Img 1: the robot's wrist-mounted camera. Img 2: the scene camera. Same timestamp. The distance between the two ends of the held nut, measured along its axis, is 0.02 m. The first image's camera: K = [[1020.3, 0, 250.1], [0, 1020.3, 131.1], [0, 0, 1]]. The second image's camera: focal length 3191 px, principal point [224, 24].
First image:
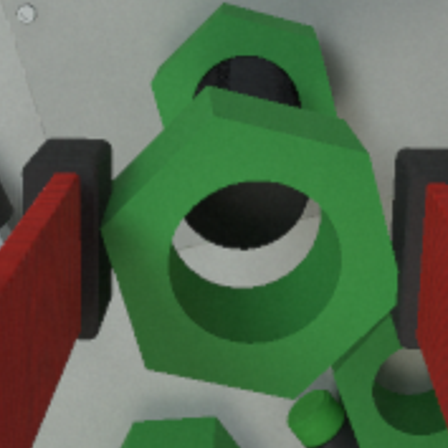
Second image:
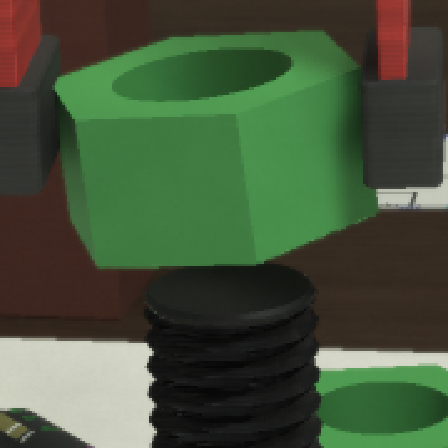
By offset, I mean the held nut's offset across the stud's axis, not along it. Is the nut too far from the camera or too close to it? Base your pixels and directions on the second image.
Too far from the camera, by 2.1 mm.
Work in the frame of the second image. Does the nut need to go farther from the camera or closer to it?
Closer to the camera, by 2.1 mm.
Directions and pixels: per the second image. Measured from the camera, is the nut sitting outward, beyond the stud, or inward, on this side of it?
Outward
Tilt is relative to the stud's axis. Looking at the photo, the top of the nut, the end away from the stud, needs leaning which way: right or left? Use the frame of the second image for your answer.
right
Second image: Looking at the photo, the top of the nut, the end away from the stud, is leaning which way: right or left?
left
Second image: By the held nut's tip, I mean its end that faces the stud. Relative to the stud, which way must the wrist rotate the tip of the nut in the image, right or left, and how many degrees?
Left, 5 degrees
